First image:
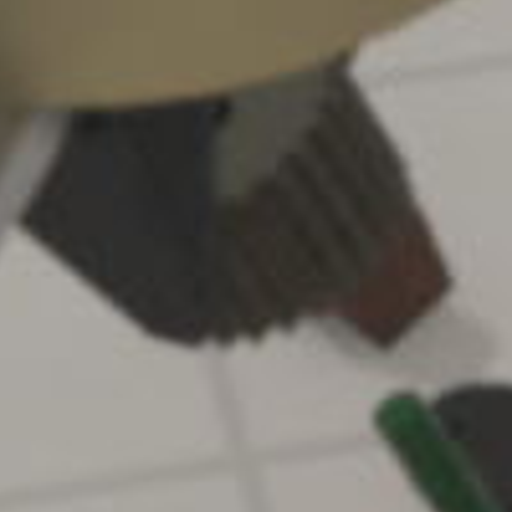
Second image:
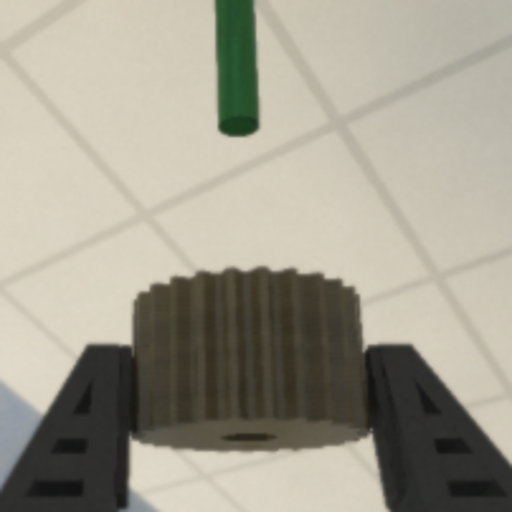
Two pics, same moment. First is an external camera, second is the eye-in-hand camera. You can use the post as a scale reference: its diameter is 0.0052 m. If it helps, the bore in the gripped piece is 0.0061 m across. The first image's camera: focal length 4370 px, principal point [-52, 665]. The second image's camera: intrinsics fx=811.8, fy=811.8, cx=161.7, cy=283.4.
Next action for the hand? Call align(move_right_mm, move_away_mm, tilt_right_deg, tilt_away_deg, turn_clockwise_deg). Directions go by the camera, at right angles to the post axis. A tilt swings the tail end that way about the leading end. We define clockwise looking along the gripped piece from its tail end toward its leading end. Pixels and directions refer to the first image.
align(0.2, -0.3, 0, 0, 0)
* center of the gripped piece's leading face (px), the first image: [281, 240]
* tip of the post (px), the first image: [397, 410]
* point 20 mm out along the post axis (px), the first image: [297, 259]
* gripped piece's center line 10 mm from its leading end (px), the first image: [228, 160]
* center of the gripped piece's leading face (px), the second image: [244, 304]
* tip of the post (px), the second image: [238, 126]
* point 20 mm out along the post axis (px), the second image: [244, 282]
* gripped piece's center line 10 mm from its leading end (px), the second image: [247, 392]
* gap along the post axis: 0.0225 m
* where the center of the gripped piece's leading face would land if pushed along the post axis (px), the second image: [238, 128]
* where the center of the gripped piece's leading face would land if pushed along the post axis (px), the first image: [393, 410]
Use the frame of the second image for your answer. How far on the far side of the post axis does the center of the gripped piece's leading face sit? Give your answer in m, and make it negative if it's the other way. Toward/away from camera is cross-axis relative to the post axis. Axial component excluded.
0.0004
